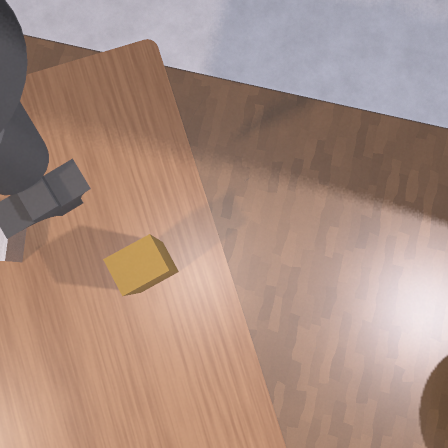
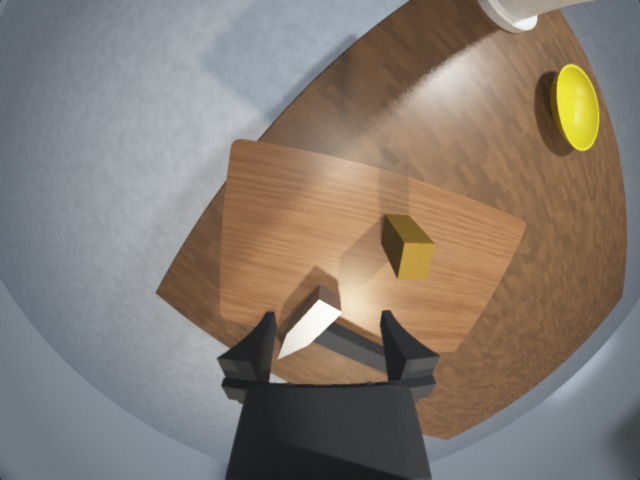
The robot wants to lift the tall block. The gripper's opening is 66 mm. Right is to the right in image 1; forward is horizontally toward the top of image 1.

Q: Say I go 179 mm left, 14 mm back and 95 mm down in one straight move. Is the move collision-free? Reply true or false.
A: true
